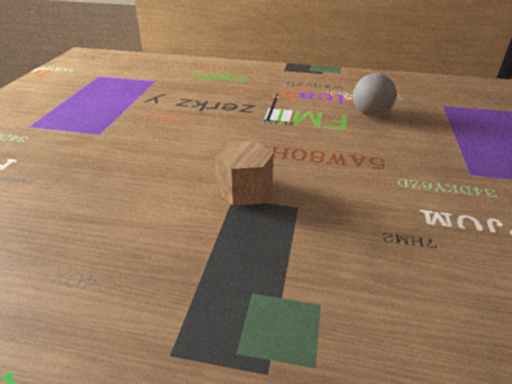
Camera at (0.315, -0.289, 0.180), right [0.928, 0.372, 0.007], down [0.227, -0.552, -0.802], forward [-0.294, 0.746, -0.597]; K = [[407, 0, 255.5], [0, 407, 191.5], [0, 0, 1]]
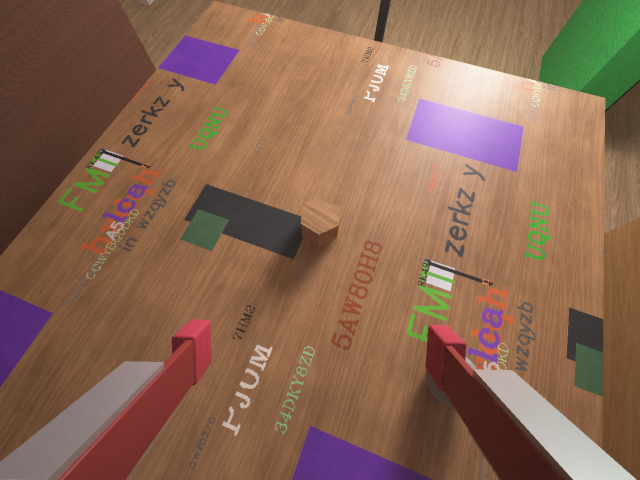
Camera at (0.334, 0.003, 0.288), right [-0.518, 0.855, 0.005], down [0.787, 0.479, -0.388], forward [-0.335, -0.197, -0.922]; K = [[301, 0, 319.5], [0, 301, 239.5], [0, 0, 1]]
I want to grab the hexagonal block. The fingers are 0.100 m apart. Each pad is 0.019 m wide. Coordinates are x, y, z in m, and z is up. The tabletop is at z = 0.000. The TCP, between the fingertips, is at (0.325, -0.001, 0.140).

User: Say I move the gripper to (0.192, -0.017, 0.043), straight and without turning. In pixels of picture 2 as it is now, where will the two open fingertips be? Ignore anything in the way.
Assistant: (324, 210) and (433, 213)

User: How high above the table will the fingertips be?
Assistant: 0.043 m

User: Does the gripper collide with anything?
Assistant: No

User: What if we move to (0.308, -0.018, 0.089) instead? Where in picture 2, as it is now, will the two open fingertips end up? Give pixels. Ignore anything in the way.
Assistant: (234, 309) and (387, 313)

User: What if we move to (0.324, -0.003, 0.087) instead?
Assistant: (237, 346) and (397, 349)
